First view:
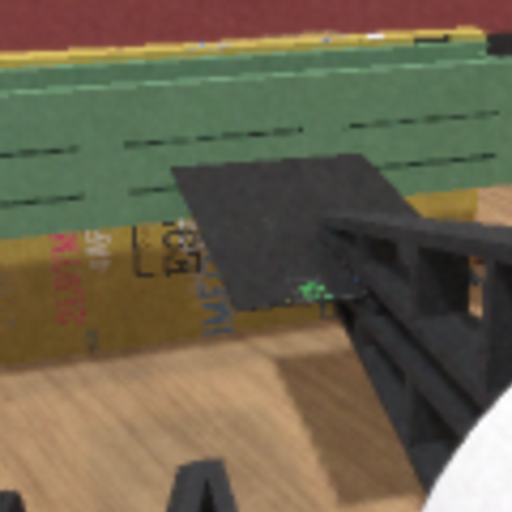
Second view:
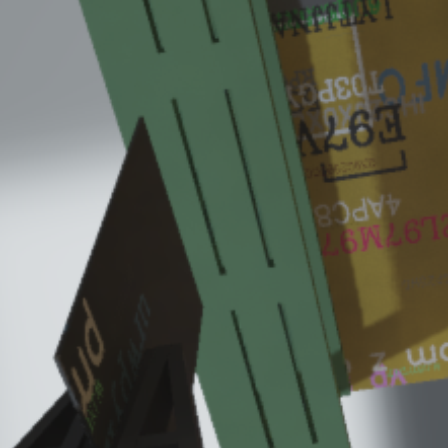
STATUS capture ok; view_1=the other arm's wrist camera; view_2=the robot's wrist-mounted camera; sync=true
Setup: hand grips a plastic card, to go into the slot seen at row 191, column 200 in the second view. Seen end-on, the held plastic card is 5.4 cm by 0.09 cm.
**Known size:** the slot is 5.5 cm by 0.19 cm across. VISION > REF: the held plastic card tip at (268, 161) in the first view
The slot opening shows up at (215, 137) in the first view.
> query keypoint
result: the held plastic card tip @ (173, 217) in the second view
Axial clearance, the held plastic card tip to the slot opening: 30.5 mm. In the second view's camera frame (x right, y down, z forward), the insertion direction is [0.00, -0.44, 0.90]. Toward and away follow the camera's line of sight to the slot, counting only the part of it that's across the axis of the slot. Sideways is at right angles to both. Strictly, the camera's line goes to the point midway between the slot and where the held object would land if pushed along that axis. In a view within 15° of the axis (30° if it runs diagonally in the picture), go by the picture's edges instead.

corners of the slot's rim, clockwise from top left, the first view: (124, 141), (301, 126), (301, 133), (125, 148)
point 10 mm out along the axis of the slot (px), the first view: (223, 145)
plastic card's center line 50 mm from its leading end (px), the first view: (316, 230)
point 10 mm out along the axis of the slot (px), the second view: (194, 207)
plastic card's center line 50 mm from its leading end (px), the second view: (146, 347)
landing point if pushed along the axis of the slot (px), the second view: (192, 167)
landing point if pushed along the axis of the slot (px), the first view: (240, 134)
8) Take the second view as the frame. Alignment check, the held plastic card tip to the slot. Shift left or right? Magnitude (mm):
right, 4.1 mm
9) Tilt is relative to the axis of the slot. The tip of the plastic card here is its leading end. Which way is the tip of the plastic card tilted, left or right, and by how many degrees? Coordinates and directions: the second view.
Left, 5 degrees
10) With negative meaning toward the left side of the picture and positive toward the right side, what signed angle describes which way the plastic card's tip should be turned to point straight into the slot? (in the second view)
+5°
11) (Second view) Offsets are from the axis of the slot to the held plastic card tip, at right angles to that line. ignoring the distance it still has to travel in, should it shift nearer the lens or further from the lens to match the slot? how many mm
further from the lens, 6.3 mm
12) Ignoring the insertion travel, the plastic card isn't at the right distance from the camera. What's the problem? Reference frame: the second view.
It's too close to the camera.
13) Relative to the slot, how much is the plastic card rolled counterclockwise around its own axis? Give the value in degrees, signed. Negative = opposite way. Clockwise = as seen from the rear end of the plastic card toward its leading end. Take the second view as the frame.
0
